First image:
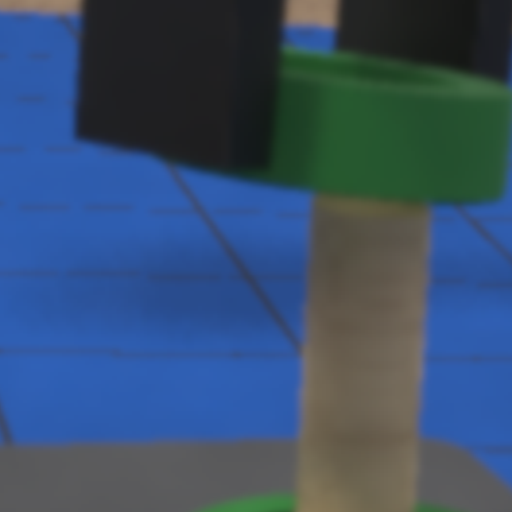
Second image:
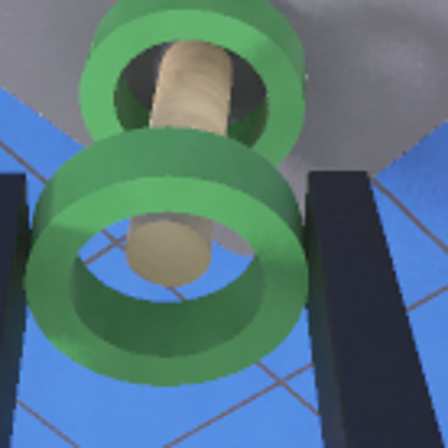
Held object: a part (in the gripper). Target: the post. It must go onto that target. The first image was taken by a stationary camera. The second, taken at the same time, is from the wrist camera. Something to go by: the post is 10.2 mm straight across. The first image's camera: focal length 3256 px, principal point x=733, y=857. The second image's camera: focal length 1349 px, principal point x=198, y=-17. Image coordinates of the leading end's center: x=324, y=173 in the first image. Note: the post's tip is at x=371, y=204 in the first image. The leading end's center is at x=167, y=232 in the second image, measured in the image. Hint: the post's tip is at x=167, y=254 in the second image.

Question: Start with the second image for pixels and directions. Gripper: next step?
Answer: Swing the part's back end 6.1 deg left, pivoting on its leading end. Shift the part 4.8 mm to the far side. Then push it straight on.
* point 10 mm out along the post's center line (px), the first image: x=377, y=83
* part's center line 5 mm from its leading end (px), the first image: x=330, y=113
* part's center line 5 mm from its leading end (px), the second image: x=167, y=262
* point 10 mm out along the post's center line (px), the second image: x=158, y=315
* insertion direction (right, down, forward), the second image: [0.09, -0.51, 0.86]
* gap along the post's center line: 1.7 mm
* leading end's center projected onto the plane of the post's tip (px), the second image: x=168, y=222
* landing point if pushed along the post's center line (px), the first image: x=323, y=193
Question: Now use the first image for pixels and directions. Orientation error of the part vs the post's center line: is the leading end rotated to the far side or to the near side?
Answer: near side
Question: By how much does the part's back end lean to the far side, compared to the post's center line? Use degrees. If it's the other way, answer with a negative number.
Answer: 5.2
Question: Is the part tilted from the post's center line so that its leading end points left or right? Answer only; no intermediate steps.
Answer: left
